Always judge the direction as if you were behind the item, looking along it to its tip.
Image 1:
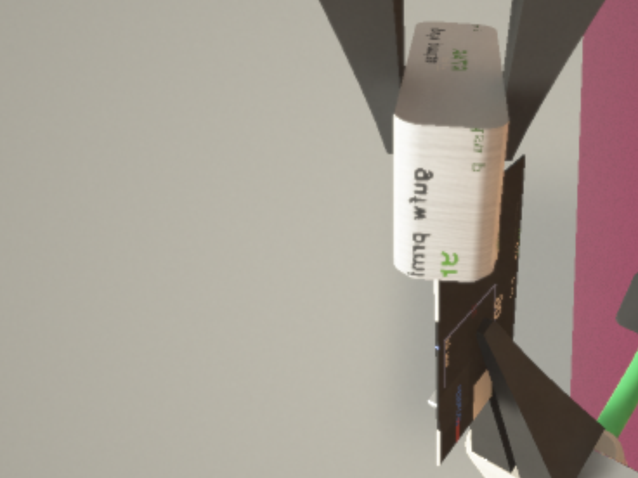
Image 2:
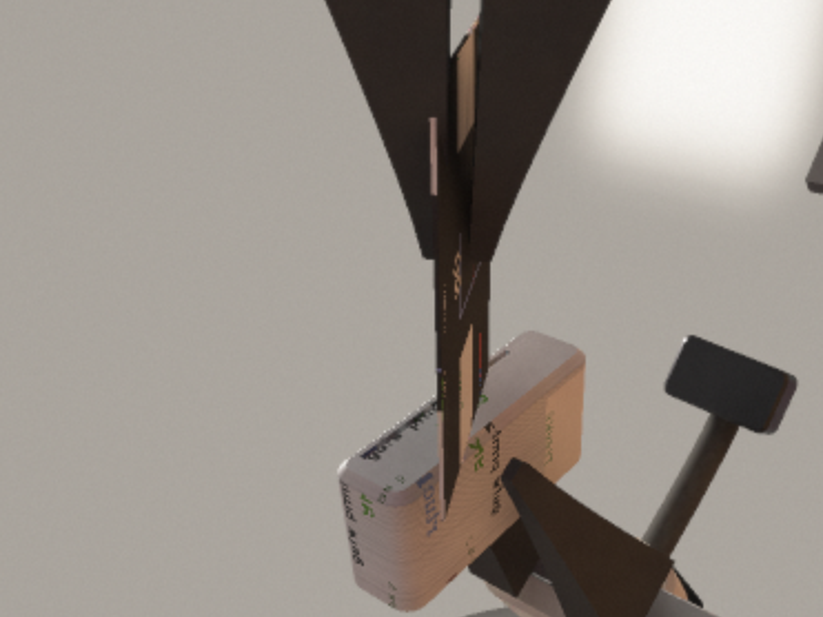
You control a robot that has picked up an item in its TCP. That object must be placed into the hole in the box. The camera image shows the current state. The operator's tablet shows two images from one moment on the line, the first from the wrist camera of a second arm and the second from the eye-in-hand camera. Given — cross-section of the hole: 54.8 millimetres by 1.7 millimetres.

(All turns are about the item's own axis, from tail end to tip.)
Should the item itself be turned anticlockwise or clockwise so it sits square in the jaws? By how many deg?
Anticlockwise, 10 degrees
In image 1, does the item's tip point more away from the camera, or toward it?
Toward
